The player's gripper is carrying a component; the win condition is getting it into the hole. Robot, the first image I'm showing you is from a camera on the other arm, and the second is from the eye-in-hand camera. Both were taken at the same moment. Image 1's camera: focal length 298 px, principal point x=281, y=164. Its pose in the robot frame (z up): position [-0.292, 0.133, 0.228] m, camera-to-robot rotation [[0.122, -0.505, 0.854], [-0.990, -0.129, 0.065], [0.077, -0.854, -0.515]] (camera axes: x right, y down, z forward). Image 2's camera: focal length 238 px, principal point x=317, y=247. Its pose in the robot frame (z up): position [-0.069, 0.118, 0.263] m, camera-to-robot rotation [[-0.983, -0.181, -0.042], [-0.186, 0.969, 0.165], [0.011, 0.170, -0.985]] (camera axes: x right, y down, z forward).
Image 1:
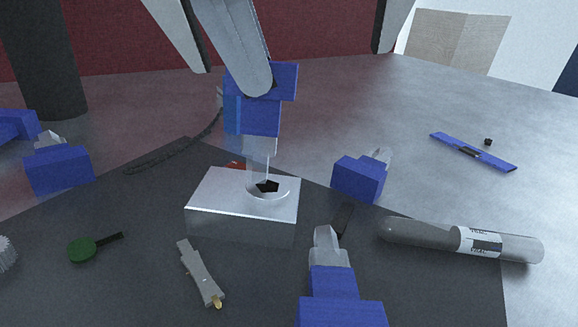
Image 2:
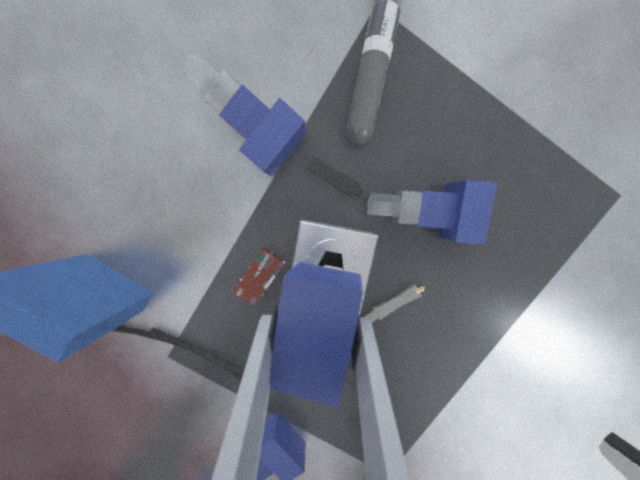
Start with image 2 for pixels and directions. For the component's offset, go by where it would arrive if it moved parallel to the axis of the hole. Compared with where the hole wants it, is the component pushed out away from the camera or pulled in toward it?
Pushed out
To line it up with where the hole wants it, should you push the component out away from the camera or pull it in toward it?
Pull in
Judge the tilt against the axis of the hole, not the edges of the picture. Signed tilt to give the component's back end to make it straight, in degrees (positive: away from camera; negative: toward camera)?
+4°
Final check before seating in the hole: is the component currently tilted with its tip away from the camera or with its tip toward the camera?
It is tilted with its tip 4° away from the camera.
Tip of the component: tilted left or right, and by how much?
Right by 9°
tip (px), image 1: x=257, y=179
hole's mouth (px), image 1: x=267, y=186
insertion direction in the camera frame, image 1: [-0.08, 0.85, 0.52]
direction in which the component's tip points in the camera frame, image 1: [-0.08, 0.93, 0.37]
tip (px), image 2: x=332, y=276
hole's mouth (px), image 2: x=331, y=262
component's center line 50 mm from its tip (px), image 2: x=325, y=301
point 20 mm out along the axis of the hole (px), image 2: x=333, y=269
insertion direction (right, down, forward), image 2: [-0.01, -0.17, 0.99]
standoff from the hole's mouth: 6.6 mm
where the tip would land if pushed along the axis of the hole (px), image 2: x=332, y=274
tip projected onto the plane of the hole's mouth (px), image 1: x=256, y=186
